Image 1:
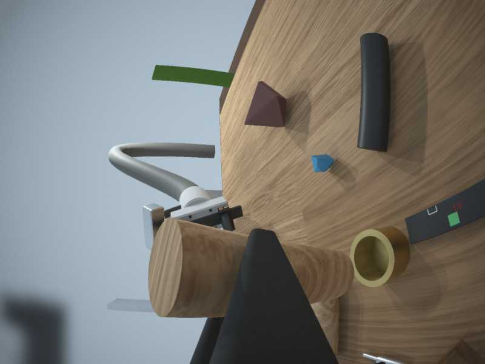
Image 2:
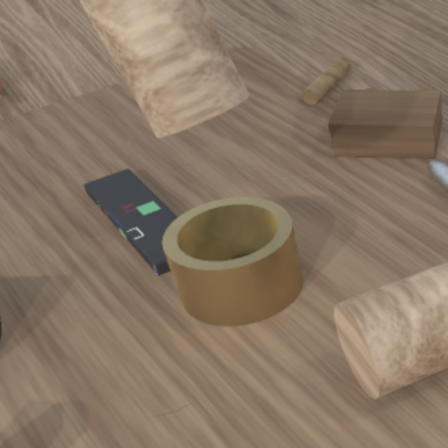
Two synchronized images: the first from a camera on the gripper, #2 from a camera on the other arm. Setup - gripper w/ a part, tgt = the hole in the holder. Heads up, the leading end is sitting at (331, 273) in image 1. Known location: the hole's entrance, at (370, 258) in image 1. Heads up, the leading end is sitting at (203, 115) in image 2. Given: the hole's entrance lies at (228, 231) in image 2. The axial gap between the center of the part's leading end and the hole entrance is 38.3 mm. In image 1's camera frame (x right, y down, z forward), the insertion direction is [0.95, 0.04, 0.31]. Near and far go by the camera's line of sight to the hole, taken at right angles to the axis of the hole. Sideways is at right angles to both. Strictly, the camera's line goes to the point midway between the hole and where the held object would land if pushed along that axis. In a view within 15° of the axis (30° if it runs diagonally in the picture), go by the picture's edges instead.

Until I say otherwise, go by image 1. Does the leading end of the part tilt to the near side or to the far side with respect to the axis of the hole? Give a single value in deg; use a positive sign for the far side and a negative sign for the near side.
23
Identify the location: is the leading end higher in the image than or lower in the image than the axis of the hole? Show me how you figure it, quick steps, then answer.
Leading end at (331, 273), hole at (370, 258)
Gap along the axis ≈ 38.3 mm
Pushed straight in, it lands at (372, 261)
Its miss has a component of 3.6 px toward the bottom of the picture
Scale that way ≈ 1.43 px/mm
Offset = 3.6 / 1.43 = 2.5 mm
So: lower
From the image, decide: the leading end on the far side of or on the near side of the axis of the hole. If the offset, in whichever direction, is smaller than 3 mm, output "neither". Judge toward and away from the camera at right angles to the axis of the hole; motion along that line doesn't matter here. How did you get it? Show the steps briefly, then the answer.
Image 1: leading end at (331, 273), hole at (370, 258)
Image 2: leading end at (203, 115), hole at (228, 231)
Let g be the gap along the axis, d the offset away from image 1's camera, and s the offset downward in image 1
s ≈ 2.5 mm
In image 1 it looks 23.6 mm out along the axis: 0.63 g + 0.77 d - 0.01 s = 23.6
In image 2 it looks 33.2 mm out along the axis: 0.84 g - 0.5 d + 0.21 s = 33.2
Solving: g = 38.4 mm, d = -0.8 mm
So: neither
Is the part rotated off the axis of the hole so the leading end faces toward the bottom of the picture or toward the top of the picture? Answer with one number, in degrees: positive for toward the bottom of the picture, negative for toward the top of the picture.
5
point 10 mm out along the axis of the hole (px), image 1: (361, 261)
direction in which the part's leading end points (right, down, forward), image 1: [0.77, 0.30, 0.56]
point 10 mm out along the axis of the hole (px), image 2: (220, 204)
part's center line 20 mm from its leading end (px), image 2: (166, 46)
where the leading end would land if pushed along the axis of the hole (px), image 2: (233, 227)
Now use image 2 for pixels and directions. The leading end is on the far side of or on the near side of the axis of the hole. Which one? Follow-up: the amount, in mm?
1.8 mm to the far side
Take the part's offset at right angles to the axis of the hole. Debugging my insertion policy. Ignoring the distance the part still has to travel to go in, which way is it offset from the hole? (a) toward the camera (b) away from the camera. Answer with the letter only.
b
